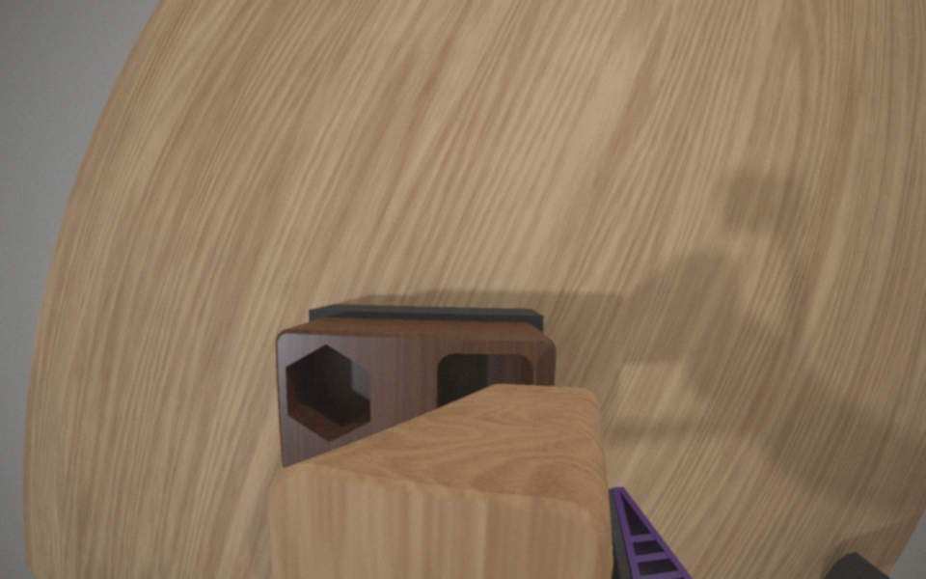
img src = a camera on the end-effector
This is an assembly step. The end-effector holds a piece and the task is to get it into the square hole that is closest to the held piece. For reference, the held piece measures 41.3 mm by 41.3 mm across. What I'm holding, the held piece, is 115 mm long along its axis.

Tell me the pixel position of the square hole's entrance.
(484, 400)

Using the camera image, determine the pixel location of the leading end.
(536, 444)

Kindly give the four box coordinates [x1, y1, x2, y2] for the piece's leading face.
[478, 386, 597, 501]

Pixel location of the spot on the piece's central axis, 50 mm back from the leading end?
(512, 488)

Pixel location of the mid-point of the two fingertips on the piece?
(493, 501)

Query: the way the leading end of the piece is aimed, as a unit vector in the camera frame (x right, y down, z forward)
[0.27, 0.11, 0.96]

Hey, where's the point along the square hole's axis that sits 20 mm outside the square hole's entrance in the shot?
(486, 414)

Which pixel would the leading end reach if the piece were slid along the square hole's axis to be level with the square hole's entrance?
(520, 406)

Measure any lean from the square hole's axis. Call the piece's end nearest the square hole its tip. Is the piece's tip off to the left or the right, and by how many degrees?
The right, 12°

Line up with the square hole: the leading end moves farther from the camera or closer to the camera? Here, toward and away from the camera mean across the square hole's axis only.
Closer

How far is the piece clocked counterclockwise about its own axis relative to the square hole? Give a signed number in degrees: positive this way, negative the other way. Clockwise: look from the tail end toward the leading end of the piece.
0

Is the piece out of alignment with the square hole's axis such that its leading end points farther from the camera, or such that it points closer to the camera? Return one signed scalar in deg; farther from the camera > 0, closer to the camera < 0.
+12

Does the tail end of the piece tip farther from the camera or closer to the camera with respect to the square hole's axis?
Closer
